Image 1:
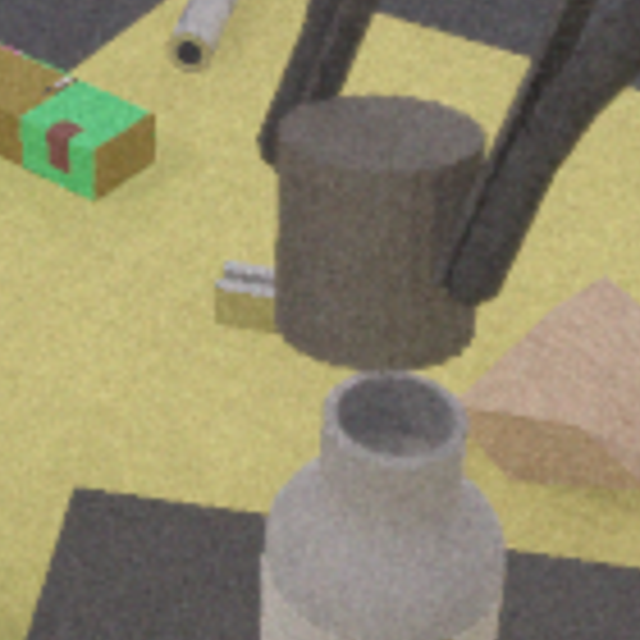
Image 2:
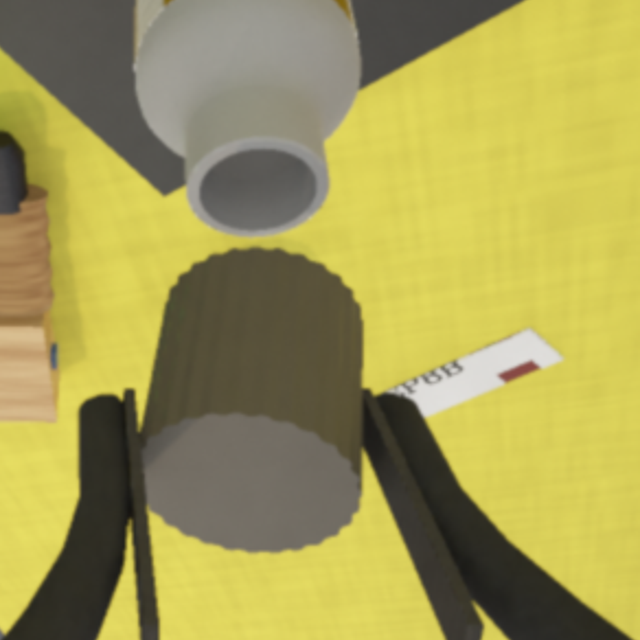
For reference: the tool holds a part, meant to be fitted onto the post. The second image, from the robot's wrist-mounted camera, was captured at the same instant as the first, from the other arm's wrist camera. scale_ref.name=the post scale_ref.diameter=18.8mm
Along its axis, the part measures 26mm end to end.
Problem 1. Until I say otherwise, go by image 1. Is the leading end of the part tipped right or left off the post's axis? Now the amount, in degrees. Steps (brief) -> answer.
Leading end at [374, 324]
20 mm back along its center line: [379, 176]
If it were straight, that would be at [384, 192]
The difference has a component of 6.3 px left
At about 8.54 px/mm, that's 6.3 / 8.54 = 0.7 mm
Its rear end leans asin(0.7 / 20) = 2° that way, so its leading end points right
Answer: right, 2°
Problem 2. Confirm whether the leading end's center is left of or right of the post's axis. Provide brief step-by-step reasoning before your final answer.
Leading end at [374, 324], post at [395, 415]
Gap along the axis ≈ 17.7 mm
Pushed straight on, it lands at [366, 431]
Its miss has a component of 27.2 px left
Scale that way ≈ 7.87 px/mm
Offset = 27.2 / 7.87 = 3.5 mm
Answer: left
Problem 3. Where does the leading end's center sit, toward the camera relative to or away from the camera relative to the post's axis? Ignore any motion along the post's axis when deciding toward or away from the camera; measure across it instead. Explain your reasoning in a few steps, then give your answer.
Image 1: leading end at [374, 324], post at [395, 415]
Image 2: leading end at [262, 320], post at [257, 191]
Let g be the gap along the axis, d the offset away from image 1's camera, and s the offset to the right in image 1
s ≈ -3.5 mm
In image 1 it looks 10.7 mm out along the axis: 0.75 g + 0.66 d + 0.01 s = 10.7
In image 2 it looks 16.1 mm out along the axis: 0.72 g - 0.59 d - 0.37 s = 16.1
Solving: g = 17.5 mm, d = -3.7 mm
Answer: toward
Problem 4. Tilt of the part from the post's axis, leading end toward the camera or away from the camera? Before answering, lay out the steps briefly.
If it were straight, the part would be seen about 51° from end-on
It's seen about 62° from end-on
Its rear end leans 62 - 51 = 11° away from the camera, so its leading end points toward the camera
Answer: toward
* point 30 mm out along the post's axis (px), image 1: [410, 228]
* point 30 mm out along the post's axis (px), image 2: [275, 378]
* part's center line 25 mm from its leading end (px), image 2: [245, 481]
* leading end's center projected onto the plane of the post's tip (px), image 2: [252, 217]
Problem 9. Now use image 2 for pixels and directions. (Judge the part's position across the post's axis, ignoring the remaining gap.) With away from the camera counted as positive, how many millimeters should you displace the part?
-5.0 mm
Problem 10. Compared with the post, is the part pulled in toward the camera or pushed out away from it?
Pushed out
